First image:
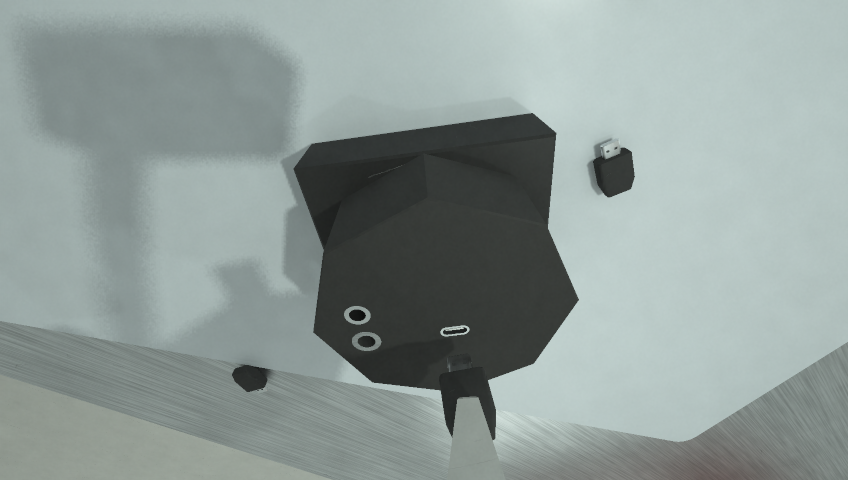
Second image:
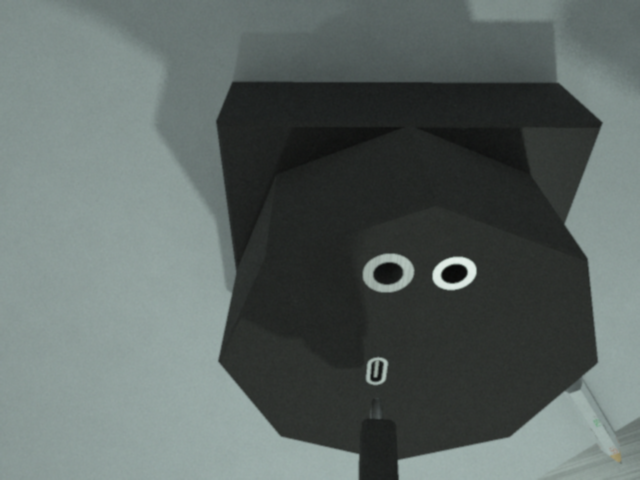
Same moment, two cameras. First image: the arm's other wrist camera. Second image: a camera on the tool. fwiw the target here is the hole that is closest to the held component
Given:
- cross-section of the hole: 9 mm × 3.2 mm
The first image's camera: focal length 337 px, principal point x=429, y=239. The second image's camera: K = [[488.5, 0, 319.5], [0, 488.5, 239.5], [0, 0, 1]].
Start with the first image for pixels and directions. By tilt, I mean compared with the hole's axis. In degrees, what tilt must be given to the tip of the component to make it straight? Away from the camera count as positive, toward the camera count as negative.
+4°

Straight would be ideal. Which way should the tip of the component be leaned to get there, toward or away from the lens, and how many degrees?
Away from the lens, 4°

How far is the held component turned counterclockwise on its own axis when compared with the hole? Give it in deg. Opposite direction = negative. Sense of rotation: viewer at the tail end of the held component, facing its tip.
0

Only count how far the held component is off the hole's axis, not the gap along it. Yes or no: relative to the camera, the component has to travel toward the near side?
Yes

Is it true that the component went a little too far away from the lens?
Yes

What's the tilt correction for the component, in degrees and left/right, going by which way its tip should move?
4° right
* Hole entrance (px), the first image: x=454, y=330
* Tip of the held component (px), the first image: x=457, y=356
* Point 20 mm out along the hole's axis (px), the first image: x=461, y=380
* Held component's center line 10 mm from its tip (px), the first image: x=463, y=384
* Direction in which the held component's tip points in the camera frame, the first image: [-0.12, -0.61, 0.79]
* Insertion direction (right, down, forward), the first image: [-0.05, -0.56, 0.83]
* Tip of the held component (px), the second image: x=376, y=406
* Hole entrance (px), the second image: x=376, y=371
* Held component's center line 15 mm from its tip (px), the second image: x=377, y=470
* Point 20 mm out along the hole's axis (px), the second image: x=385, y=445
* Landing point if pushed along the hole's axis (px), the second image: x=372, y=370
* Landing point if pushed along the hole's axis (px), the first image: x=454, y=332

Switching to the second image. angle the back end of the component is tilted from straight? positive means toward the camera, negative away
-3°

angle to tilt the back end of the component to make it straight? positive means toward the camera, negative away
+3°
